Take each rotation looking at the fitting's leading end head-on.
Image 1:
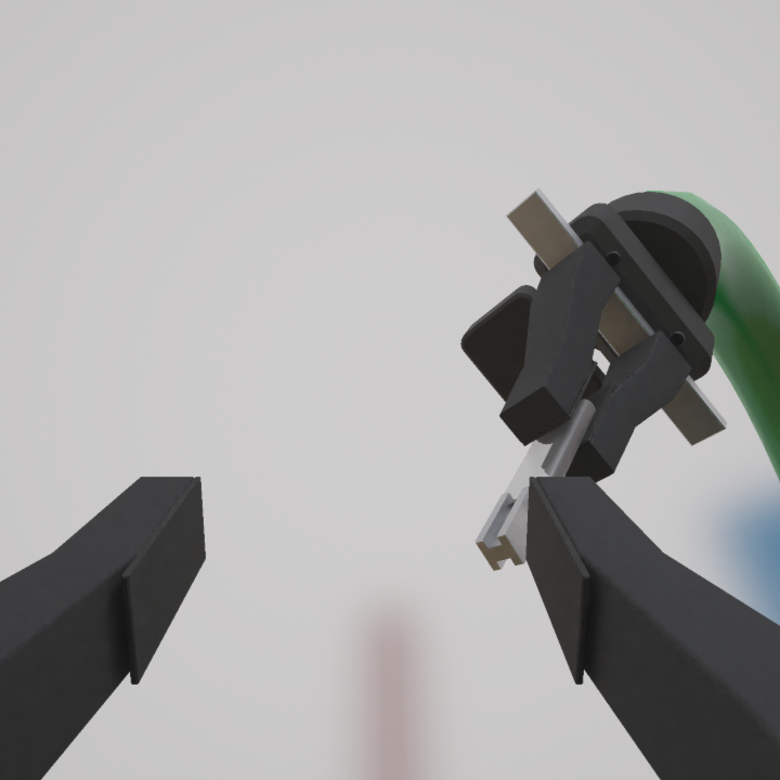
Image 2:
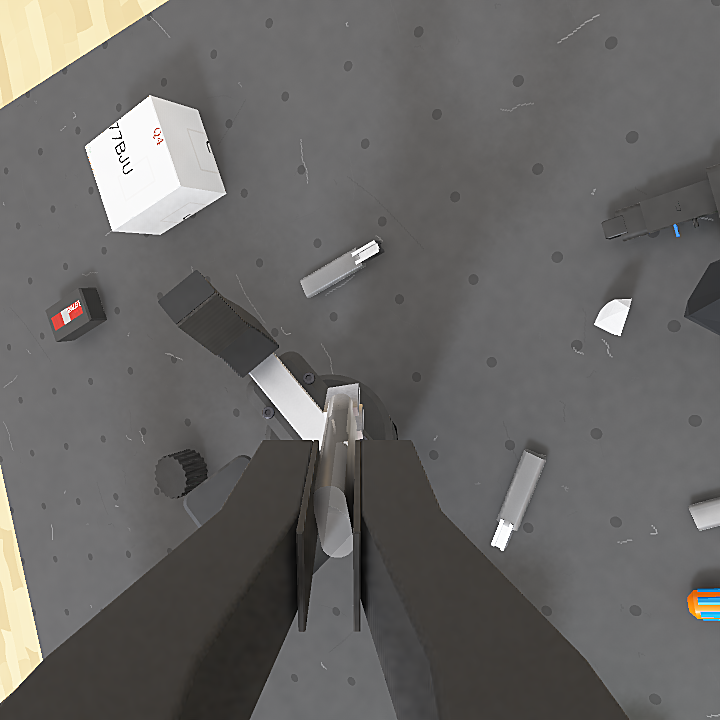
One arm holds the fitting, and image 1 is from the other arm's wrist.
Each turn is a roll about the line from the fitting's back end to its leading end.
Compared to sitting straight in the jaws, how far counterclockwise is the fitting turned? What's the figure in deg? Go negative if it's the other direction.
-10
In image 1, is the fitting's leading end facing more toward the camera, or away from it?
toward
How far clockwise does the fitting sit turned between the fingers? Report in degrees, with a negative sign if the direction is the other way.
+10
